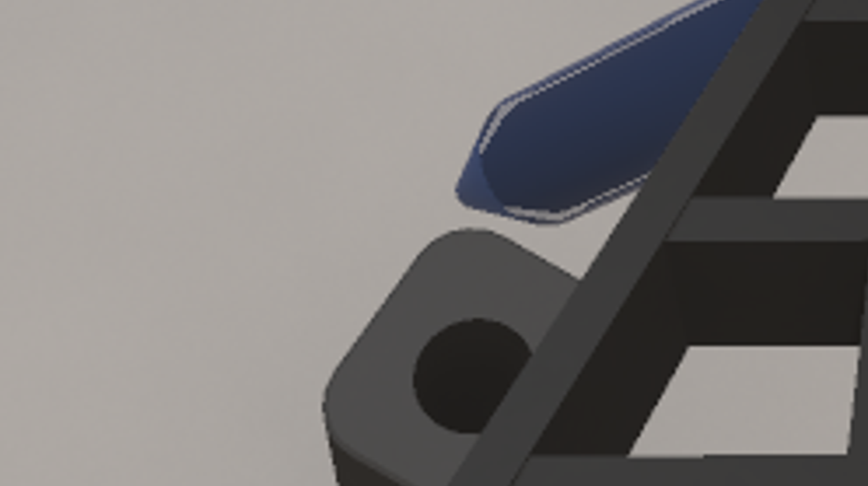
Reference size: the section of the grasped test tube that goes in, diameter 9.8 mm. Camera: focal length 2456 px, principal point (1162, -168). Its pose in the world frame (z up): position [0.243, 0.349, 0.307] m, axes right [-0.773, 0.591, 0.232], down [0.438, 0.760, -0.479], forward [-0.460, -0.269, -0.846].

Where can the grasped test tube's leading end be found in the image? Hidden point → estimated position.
(470, 192)
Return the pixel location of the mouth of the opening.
(474, 375)
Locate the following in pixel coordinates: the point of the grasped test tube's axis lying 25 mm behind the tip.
(679, 90)
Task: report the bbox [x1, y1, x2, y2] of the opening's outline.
[413, 319, 535, 433]
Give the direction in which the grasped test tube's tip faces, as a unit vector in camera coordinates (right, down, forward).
[-0.72, 0.36, 0.59]
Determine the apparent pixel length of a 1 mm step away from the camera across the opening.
11.1
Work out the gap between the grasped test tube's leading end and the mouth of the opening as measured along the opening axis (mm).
46 mm
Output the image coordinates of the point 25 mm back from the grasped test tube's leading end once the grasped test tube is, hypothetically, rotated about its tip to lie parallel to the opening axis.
(467, 53)
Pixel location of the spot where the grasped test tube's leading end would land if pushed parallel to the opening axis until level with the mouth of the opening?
(473, 375)
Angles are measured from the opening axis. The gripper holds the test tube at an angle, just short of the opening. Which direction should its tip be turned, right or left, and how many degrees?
Right, 33 degrees
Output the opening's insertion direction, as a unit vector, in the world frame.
[0.00, 0.00, -1.00]
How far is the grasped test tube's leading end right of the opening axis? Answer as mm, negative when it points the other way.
0
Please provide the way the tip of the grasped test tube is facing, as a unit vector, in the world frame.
[0.44, -0.32, -0.84]
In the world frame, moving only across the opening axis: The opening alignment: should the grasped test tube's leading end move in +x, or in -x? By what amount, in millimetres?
0 mm
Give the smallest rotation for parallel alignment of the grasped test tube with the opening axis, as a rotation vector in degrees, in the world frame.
[19, 27, 0]
